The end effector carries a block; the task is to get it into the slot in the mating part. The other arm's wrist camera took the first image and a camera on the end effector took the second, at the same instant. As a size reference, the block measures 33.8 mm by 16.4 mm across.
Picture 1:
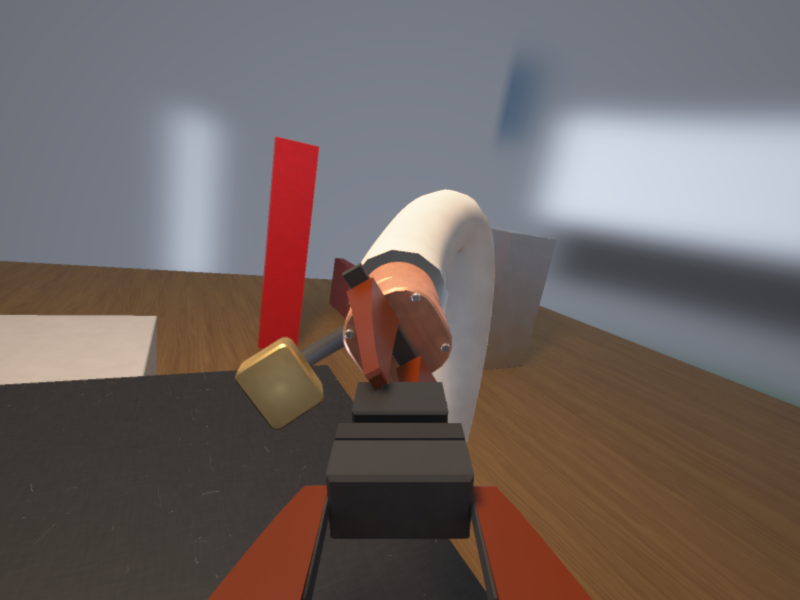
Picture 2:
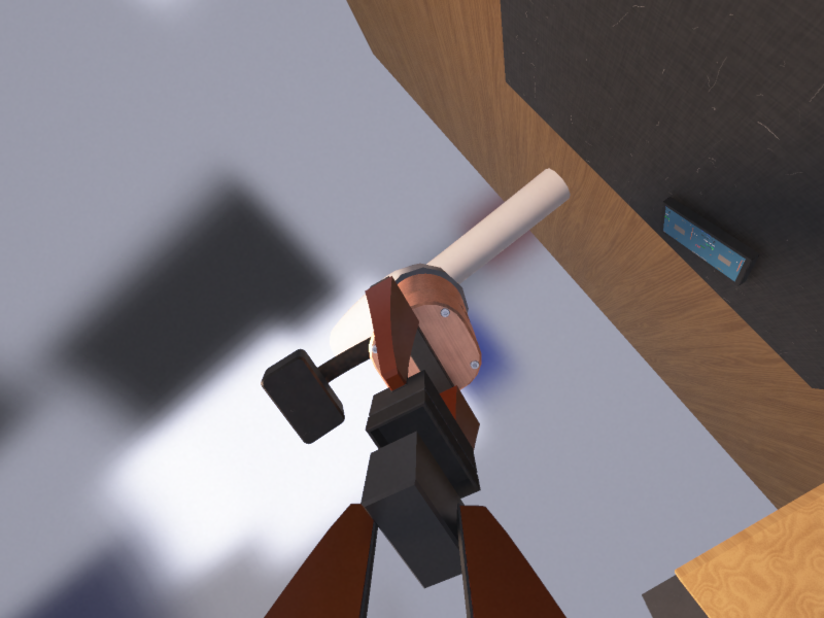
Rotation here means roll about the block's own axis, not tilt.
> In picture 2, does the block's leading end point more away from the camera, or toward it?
away
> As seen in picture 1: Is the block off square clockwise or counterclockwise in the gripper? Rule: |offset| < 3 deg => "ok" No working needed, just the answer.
clockwise
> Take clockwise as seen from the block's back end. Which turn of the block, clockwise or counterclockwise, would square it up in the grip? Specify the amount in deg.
clockwise, 30 deg
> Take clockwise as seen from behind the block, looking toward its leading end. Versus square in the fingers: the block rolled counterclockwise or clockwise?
counterclockwise
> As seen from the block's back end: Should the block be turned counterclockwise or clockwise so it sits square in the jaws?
clockwise
